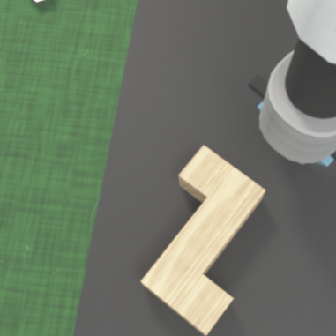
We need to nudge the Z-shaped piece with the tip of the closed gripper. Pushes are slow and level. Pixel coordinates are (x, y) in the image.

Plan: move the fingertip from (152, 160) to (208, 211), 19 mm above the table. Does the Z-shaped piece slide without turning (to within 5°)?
No.
